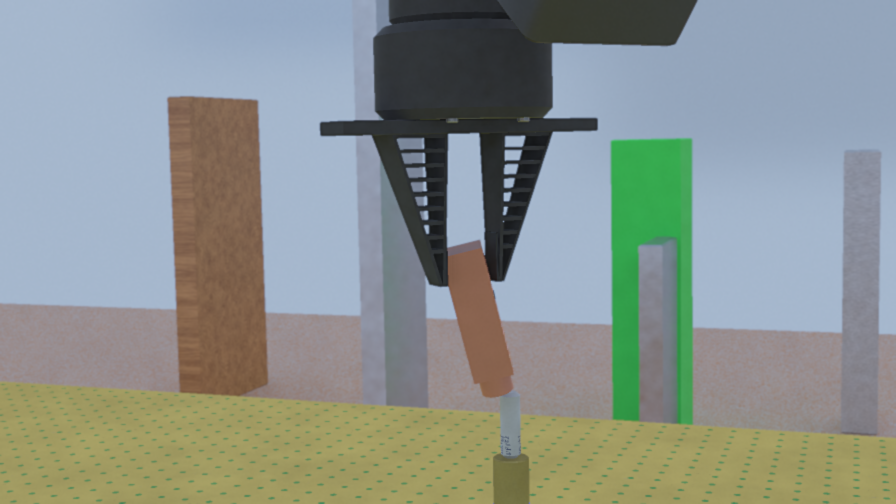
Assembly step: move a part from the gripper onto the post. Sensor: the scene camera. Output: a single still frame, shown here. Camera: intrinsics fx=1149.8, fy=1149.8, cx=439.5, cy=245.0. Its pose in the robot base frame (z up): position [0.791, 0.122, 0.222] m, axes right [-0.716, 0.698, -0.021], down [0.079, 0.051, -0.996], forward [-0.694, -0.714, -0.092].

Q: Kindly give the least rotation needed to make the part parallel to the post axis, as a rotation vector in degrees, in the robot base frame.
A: [-3, -15, 0]

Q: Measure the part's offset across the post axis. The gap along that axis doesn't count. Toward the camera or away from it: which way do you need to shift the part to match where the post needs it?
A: Away

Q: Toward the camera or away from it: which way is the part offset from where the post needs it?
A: Toward

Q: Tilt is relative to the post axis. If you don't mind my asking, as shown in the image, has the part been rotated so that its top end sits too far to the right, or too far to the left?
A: Its top end sits 13° too far to the left.

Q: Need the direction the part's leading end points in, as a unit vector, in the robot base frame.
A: [-0.26, 0.06, -0.96]

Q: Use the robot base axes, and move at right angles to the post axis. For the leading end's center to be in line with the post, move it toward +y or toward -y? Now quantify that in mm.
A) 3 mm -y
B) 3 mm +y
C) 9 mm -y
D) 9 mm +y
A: A

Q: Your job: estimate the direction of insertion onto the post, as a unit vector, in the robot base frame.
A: [0.00, 0.00, -1.00]

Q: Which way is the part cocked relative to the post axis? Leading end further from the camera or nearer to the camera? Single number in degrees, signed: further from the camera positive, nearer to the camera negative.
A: 9

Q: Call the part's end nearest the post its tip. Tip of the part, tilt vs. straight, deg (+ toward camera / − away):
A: -9°

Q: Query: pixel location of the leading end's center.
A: (498, 390)

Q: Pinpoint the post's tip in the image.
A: (509, 391)

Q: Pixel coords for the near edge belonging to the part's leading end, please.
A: (498, 396)

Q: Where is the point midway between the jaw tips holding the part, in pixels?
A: (467, 283)

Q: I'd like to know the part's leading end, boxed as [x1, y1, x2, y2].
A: [482, 384, 513, 398]

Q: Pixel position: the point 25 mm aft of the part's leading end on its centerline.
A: (484, 338)

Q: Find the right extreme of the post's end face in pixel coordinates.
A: (516, 391)

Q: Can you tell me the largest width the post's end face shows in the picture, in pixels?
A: 13

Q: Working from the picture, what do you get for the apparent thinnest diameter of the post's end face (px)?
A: 3

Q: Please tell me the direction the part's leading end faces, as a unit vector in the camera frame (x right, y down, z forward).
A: [0.25, 0.94, 0.23]

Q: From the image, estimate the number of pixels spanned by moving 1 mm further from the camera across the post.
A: 0.5

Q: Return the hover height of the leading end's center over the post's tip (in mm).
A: 3

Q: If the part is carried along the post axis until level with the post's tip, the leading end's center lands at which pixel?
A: (498, 396)
